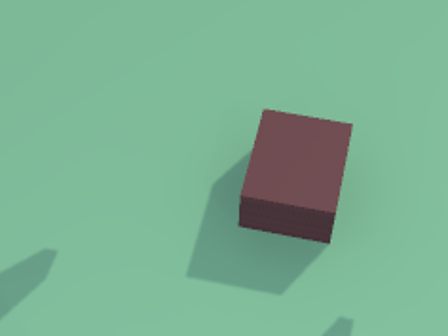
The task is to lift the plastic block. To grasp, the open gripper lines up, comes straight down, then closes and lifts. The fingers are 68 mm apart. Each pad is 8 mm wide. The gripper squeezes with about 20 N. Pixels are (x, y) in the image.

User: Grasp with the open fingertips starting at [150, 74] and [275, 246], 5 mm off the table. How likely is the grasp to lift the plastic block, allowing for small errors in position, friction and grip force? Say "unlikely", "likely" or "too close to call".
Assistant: unlikely
